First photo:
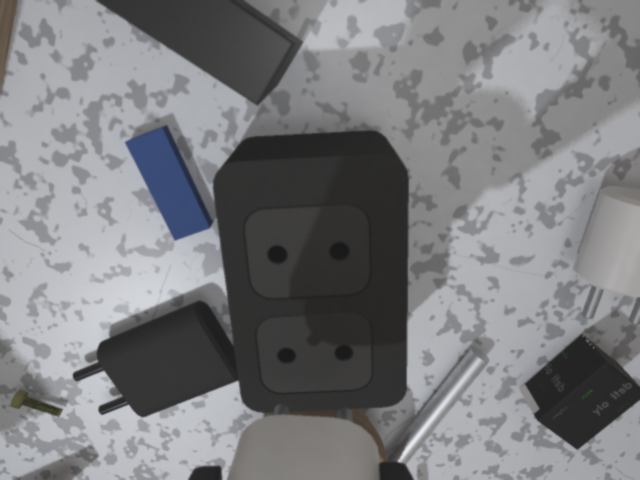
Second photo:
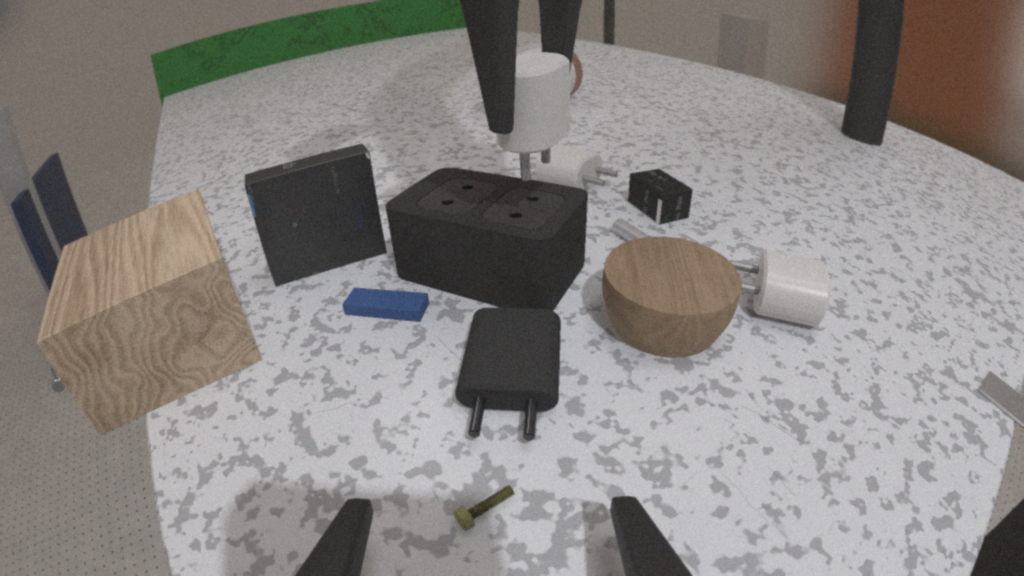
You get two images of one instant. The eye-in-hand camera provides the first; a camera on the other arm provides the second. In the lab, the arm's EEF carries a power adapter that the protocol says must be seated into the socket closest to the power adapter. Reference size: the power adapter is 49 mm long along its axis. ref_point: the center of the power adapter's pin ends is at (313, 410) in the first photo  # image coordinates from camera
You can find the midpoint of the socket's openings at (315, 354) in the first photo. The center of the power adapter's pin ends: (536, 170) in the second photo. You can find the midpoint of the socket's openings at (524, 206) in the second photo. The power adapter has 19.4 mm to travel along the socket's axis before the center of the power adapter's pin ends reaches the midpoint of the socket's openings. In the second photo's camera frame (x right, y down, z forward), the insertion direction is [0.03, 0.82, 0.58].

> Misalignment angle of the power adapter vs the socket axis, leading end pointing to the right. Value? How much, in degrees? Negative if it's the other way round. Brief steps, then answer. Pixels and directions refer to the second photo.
Leading end at (536, 170)
30 mm back along its center line: (533, 106)
If it were straight, that would be at (535, 105)
The difference has a component of 2.4 px to the left
At about 2.4 px/mm, that's 2.4 / 2.4 = 1.0 mm
Its tail end leans asin(1.0 / 30) = 2° that way, so its leading end points to the right
Answer: 2
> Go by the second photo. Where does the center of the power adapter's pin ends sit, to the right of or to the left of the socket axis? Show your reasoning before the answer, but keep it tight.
Leading end at (536, 170), socket at (524, 206)
Gap along the axis ≈ 19.4 mm
Pushed straight in, it lands at (536, 209)
Its miss has a component of 12.2 px to the right
Scale that way ≈ 2.16 px/mm
Offset = 12.2 / 2.16 = 5.6 mm
Answer: right
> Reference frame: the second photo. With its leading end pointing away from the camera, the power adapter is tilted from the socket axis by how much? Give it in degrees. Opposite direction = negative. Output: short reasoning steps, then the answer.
If it were straight, the power adapter would be seen about 68° from end-on
It's seen about 64° from end-on
Its tail end leans 68 - 64 = 4° nearer to the camera, so its leading end points further from the camera
Answer: 4
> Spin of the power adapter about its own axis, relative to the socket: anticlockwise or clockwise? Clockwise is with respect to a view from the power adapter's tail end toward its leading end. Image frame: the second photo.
clockwise
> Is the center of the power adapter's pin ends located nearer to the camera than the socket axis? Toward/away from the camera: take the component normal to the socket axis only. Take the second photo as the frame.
yes
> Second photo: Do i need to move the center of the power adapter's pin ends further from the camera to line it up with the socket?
yes
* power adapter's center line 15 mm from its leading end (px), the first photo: (308, 448)
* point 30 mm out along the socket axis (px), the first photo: (314, 417)
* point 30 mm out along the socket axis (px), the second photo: (523, 145)
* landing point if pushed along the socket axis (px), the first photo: (314, 371)
